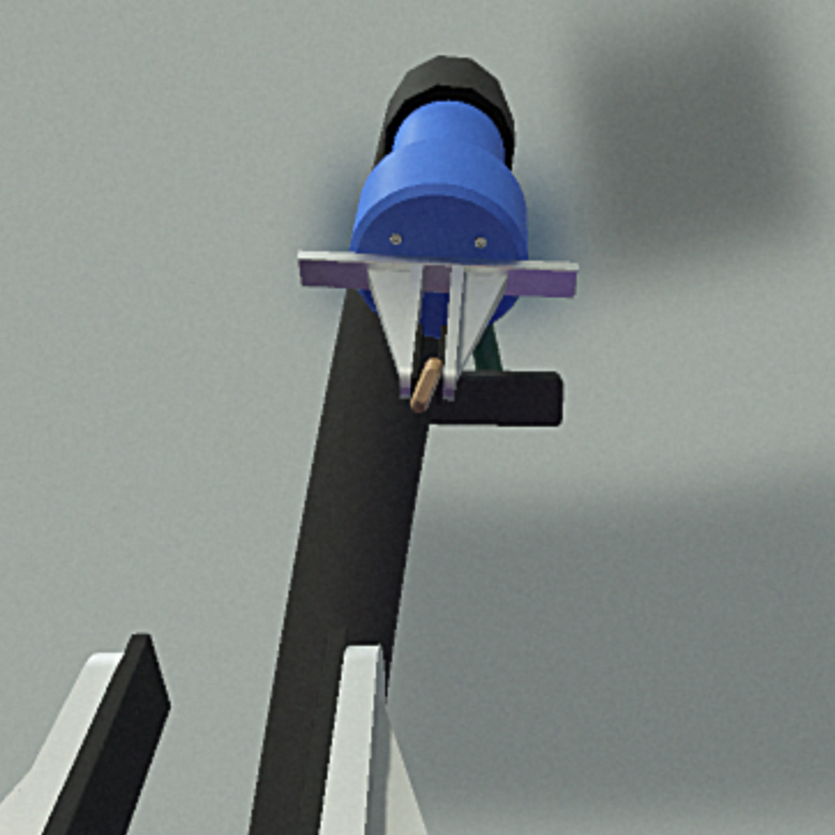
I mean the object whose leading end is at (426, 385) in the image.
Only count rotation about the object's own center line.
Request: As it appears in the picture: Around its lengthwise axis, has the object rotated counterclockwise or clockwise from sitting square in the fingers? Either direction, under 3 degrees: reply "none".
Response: clockwise
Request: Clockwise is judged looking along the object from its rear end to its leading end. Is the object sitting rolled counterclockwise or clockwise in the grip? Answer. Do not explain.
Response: counterclockwise
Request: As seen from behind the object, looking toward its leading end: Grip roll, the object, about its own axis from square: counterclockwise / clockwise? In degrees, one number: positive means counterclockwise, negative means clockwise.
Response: +20
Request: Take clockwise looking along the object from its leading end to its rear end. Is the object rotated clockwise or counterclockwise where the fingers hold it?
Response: clockwise
